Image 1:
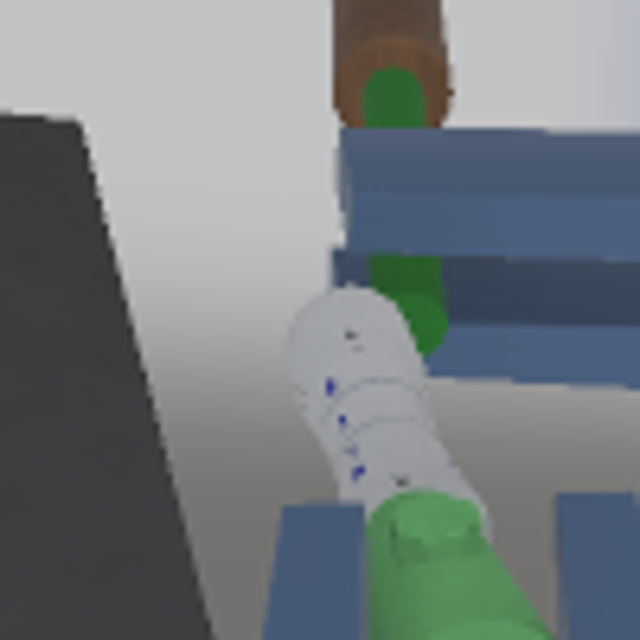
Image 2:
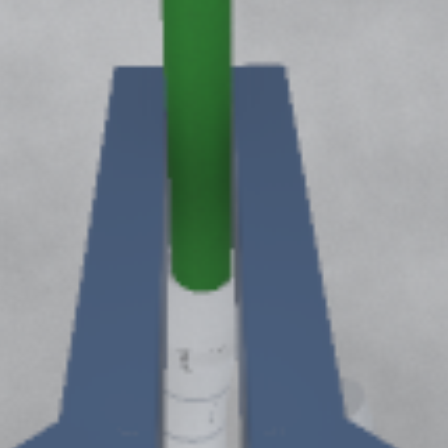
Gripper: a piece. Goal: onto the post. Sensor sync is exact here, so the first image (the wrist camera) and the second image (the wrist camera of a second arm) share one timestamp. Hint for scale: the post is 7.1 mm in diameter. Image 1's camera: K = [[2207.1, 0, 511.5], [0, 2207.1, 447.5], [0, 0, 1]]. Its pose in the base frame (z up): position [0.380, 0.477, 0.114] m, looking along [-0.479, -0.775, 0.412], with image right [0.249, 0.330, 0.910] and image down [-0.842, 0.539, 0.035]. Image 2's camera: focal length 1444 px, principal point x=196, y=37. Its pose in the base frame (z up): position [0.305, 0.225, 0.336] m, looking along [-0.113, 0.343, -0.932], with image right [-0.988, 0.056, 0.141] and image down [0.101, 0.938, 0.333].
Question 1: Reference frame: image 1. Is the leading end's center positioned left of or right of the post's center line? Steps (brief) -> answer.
Leading end at x=346, y=342, post at x=409, y=326
Gap along the axis ≈ 4.0 mm
Pushed straight on, it lands at x=346, y=322
Its miss has a component of 63.0 px left
Scale that way ≈ 10.76 px/mm
Offset = 63.0 / 10.76 = 5.9 mm
=> left

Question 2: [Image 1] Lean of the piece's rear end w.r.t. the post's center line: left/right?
right

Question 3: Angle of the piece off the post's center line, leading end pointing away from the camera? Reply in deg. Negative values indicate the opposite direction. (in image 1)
3

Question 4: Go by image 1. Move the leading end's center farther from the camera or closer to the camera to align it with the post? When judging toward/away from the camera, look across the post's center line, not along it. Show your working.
Image 1: leading end at x=346, y=342, post at x=409, y=326
Image 2: leading end at x=201, y=259, post at x=202, y=270
Let g be the gap along the axis, d the offset away from image 1's camera, and s the offset to the right in image 1
s ≈ -5.9 mm
In image 1 it looks 1.0 mm out along the axis: 0.46 g + 0.89 d + 0.03 s = 1.0
In image 2 it looks -1.3 mm out along the axis: 0.71 g + 0.08 d + 0.7 s = -1.3
Solving: g = 4.1 mm, d = -0.8 mm
=> farther
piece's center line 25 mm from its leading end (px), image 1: x=391, y=467
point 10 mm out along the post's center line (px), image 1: x=413, y=378
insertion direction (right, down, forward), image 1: [-0.07, -0.51, 0.86]
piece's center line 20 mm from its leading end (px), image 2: x=192, y=385
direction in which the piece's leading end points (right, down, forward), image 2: [0.05, -0.88, -0.47]
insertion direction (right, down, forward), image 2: [-0.02, -0.81, -0.58]
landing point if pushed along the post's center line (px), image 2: x=201, y=235

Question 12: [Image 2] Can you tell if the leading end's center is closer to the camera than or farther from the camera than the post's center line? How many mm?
5.9 mm farther

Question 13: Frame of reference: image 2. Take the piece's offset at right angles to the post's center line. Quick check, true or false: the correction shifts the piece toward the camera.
True
